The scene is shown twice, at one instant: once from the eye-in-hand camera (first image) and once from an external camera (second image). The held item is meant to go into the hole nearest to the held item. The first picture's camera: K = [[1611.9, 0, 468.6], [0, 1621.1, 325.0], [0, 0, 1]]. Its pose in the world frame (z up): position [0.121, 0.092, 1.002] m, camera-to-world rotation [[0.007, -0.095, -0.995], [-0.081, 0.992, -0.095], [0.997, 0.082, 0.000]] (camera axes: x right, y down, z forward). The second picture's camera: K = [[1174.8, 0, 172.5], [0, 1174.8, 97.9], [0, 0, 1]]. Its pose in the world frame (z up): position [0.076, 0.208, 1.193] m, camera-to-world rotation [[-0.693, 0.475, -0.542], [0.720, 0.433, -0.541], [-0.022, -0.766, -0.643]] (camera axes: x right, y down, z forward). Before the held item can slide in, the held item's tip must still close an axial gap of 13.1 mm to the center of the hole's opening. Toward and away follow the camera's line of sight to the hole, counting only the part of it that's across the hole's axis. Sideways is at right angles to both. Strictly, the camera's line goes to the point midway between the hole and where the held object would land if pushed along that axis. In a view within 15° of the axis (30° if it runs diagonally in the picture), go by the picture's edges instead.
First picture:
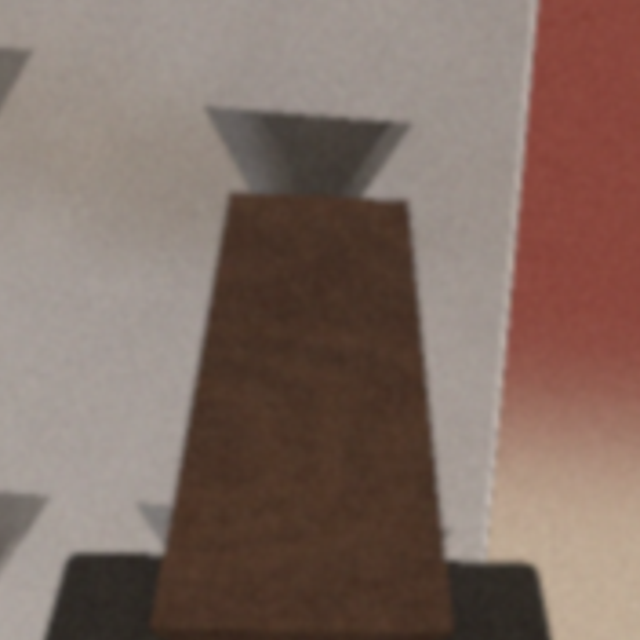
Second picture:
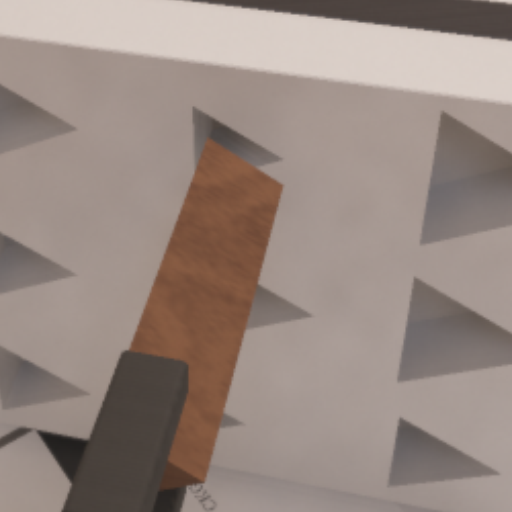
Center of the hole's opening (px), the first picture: [305, 172]
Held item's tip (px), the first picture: [317, 244]
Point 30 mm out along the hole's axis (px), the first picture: [274, 254]
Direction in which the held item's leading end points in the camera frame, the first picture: [-0.07, -0.43, 0.90]
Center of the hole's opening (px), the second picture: [223, 150]
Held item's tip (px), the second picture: [232, 177]
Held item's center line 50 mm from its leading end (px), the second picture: [189, 309]
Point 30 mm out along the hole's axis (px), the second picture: [198, 229]
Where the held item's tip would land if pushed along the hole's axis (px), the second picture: [242, 144]
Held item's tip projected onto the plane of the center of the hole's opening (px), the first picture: [328, 209]
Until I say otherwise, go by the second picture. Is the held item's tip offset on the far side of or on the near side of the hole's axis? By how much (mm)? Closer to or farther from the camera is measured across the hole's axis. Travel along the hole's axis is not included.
Near side, 4 mm
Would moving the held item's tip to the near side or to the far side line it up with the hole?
Far side
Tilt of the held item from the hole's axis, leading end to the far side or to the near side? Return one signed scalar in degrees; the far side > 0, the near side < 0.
6.0
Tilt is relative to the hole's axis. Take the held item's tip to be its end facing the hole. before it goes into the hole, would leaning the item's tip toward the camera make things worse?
no
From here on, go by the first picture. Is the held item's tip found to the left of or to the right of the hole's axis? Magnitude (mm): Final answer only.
Right, 5 mm
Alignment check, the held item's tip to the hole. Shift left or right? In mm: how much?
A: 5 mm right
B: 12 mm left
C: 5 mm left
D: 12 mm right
C
